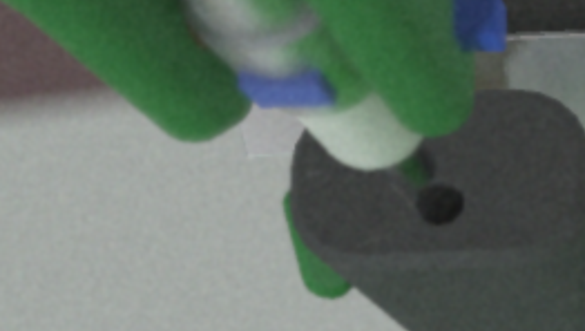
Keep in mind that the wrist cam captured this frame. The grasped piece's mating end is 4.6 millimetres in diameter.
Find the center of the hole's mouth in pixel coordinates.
(439, 202)
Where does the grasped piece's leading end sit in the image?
(412, 168)
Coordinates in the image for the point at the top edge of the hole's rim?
(441, 180)
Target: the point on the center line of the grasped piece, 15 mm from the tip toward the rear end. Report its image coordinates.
(348, 89)
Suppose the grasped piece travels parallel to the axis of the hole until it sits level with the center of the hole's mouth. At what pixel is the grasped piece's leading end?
(470, 239)
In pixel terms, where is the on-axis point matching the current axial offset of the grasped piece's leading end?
(377, 125)
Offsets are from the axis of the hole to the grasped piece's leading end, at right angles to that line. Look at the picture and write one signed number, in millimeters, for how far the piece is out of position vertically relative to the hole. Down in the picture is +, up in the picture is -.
+4.3 mm
